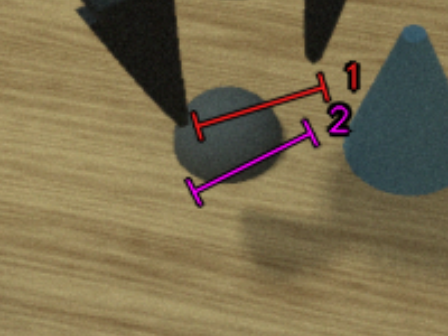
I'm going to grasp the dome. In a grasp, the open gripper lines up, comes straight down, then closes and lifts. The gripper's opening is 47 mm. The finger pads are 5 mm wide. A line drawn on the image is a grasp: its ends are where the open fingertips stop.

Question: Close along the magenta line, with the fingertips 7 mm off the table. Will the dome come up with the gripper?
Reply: No
